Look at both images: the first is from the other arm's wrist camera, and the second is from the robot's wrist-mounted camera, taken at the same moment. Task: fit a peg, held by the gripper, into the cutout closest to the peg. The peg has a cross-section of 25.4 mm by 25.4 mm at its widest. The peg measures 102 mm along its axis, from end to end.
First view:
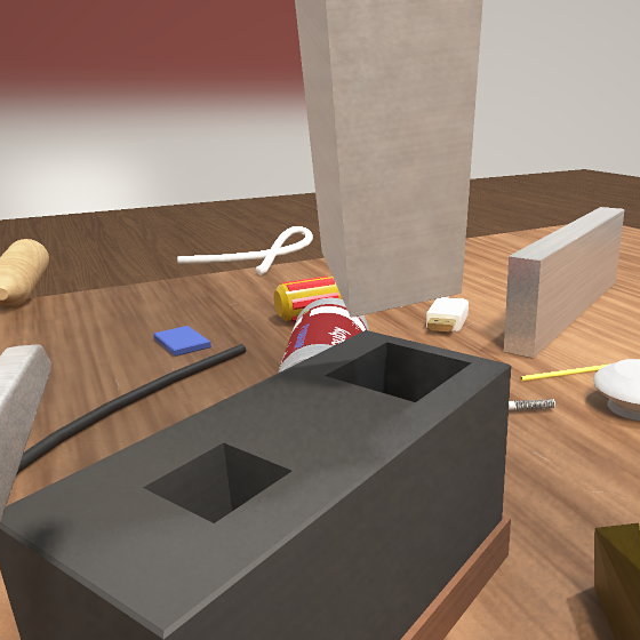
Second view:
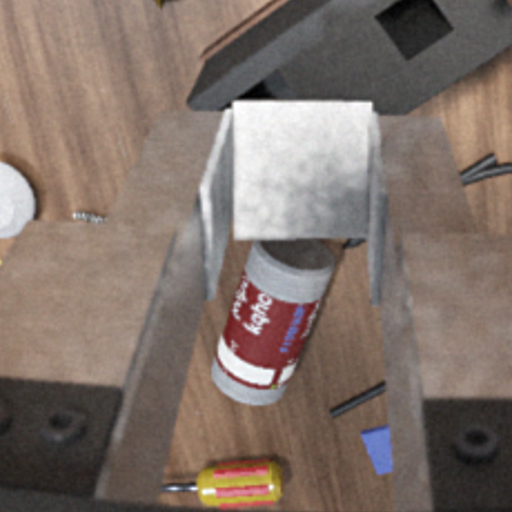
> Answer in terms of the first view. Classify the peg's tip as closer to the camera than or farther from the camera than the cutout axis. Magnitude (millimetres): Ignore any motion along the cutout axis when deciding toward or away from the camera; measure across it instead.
4.6 mm closer
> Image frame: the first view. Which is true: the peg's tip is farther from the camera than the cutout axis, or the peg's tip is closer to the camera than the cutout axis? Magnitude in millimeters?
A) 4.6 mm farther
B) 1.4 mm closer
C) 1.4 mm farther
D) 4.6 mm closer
D
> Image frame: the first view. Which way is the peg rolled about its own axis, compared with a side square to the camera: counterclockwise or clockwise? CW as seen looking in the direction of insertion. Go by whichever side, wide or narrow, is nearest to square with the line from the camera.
counterclockwise
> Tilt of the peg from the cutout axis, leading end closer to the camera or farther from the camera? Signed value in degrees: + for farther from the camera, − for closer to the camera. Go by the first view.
21
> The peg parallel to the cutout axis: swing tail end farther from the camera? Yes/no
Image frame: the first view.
yes
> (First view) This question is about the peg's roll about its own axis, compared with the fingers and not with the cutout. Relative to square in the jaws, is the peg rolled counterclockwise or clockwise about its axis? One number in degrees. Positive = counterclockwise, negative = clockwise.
1
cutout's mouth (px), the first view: (399, 369)
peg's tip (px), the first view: (389, 274)
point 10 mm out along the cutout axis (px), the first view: (399, 332)
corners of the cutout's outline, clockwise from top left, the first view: (324, 375), (386, 342), (472, 362), (415, 402)
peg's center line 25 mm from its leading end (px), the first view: (386, 175)
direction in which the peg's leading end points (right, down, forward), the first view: [0.00, 0.73, 0.68]
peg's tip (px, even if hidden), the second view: (274, 142)
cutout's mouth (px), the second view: (269, 122)
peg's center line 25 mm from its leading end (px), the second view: (279, 147)
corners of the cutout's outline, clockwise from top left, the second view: (213, 114), (276, 69), (325, 130), (261, 173)
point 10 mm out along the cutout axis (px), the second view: (266, 133)
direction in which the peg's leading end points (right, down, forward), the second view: [-0.09, -0.07, 0.99]
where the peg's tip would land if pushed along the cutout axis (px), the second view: (279, 112)
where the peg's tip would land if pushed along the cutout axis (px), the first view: (390, 377)
